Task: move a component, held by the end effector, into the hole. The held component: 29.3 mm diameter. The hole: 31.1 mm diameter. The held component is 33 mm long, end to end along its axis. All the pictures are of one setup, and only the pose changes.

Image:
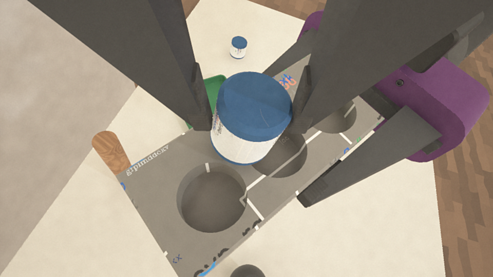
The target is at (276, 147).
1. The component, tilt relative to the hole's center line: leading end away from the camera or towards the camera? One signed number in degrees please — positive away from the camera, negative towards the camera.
-3
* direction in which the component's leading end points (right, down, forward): [-0.22, 0.45, 0.87]

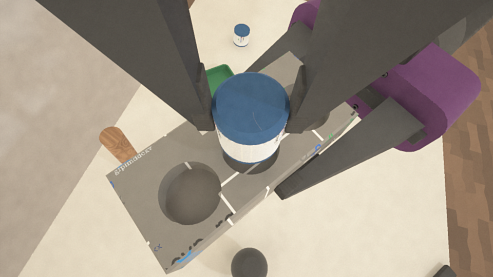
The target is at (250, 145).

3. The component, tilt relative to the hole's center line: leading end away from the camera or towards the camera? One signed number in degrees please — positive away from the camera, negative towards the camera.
0
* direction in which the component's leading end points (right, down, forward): [-0.01, 0.38, 0.92]

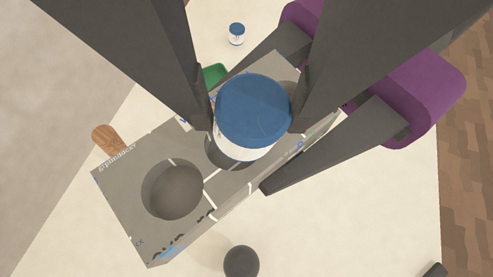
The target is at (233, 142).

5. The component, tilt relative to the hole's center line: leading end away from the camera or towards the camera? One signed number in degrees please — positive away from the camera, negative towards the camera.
+6
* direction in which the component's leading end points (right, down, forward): [-0.15, 0.29, 0.94]

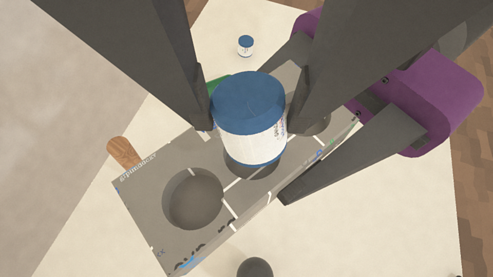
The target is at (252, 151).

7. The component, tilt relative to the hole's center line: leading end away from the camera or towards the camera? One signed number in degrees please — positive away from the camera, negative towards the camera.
-11
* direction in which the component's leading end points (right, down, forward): [0.15, 0.57, 0.81]

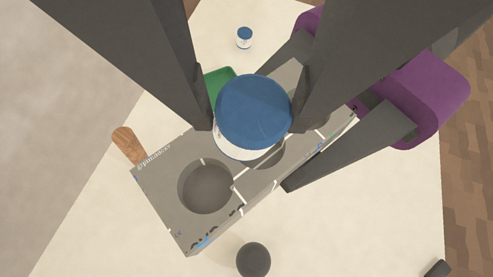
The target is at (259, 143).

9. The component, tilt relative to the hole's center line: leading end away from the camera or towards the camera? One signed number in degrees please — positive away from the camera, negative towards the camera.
+7
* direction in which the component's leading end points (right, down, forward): [-0.16, 0.26, 0.95]

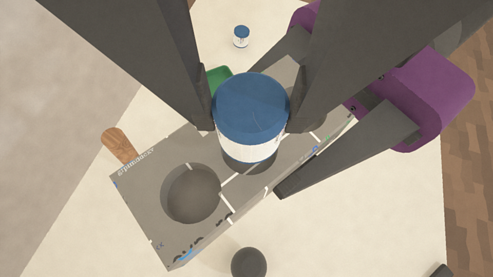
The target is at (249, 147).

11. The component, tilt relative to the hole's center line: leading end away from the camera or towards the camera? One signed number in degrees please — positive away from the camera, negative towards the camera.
0
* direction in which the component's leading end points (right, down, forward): [-0.01, 0.38, 0.92]

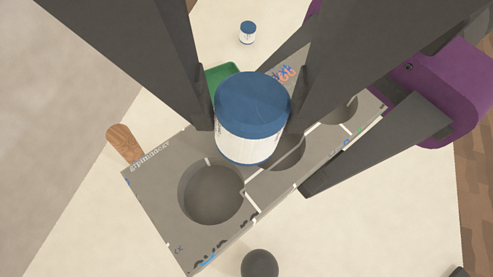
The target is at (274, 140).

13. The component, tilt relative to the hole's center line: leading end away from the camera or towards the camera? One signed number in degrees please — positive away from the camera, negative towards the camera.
-8
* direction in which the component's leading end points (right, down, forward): [-0.10, 0.50, 0.86]

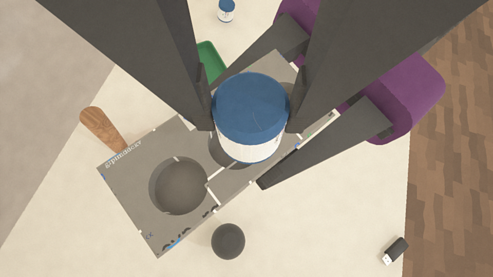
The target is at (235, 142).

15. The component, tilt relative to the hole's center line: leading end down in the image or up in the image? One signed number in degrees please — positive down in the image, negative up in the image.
+6
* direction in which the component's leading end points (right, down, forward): [-0.01, 0.38, 0.92]
